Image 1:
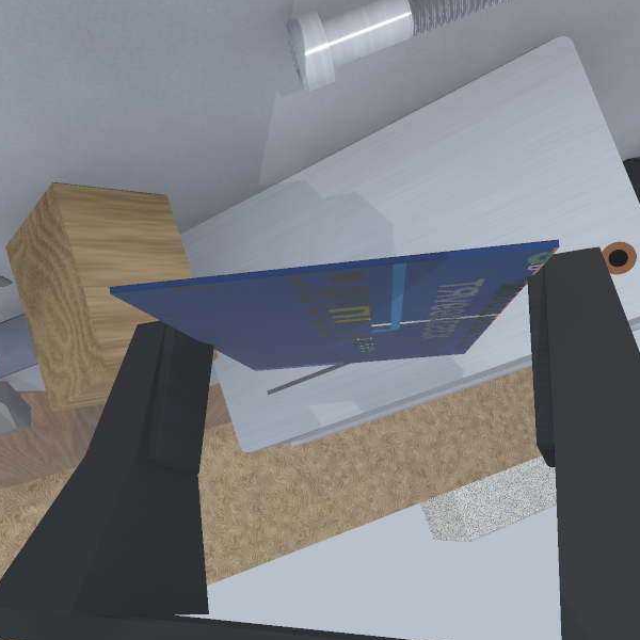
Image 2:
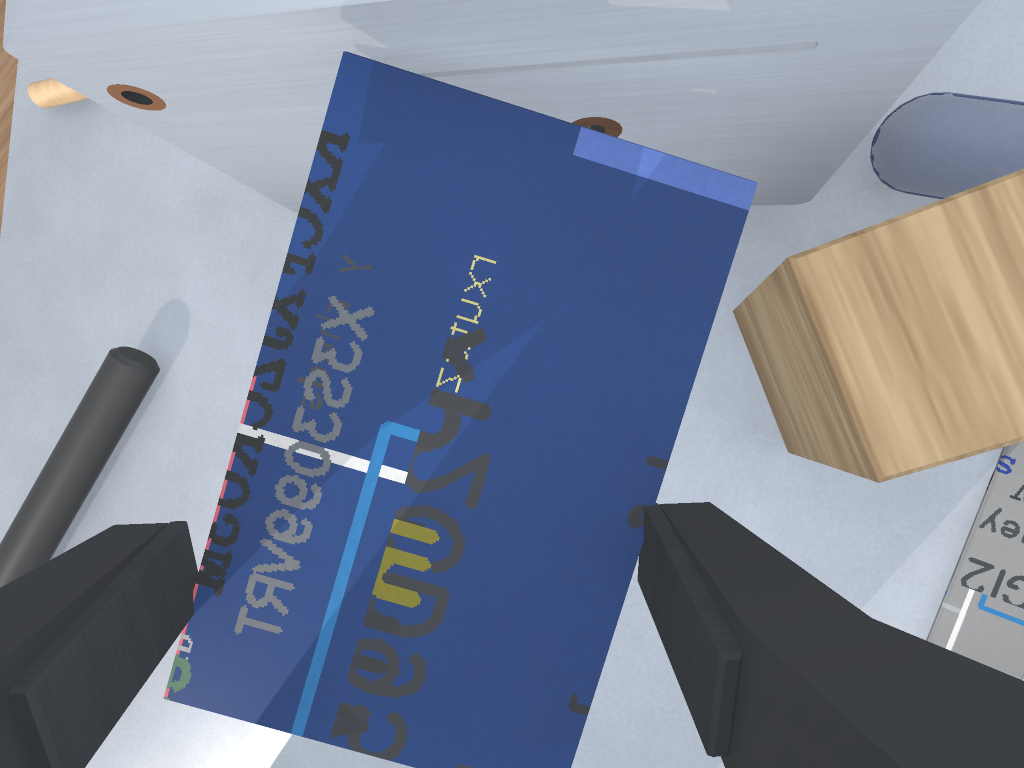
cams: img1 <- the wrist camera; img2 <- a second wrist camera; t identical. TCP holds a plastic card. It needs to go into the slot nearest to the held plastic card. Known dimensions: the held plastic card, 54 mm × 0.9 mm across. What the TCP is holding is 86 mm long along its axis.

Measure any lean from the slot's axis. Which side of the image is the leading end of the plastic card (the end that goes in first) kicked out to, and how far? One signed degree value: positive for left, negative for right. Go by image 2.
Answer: -14°
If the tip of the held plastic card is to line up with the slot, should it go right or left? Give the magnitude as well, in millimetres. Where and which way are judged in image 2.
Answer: 3.4 mm right
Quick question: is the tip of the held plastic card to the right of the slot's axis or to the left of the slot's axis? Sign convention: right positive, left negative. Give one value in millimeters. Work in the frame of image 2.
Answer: -3.4
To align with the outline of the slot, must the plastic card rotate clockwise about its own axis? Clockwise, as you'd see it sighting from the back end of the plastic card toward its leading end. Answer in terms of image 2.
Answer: No
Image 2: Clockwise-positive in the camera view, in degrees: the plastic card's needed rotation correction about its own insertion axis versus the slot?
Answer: -15°
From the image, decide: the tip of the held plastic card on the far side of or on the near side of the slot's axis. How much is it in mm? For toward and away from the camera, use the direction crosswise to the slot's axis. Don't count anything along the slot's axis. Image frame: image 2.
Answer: 1.2 mm to the near side
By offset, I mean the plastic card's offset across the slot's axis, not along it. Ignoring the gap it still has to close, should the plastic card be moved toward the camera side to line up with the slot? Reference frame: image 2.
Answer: No
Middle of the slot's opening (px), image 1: (352, 360)
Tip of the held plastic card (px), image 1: (357, 361)
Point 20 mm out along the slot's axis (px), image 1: (329, 357)
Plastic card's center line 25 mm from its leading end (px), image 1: (351, 346)
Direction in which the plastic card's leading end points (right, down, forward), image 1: [0.14, 0.08, 0.99]
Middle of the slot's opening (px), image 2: (583, 63)
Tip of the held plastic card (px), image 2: (553, 118)
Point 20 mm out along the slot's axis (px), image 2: (575, 219)
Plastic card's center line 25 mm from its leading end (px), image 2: (495, 310)
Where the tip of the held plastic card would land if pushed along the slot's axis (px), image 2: (556, 57)
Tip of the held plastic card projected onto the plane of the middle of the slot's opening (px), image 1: (365, 361)
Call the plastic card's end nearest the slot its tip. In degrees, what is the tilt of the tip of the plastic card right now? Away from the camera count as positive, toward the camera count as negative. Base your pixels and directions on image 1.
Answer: +12°
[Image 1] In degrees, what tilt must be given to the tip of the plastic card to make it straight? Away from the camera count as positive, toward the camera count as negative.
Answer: -12°
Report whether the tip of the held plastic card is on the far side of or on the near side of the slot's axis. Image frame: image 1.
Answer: Near side
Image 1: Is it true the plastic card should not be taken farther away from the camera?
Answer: No
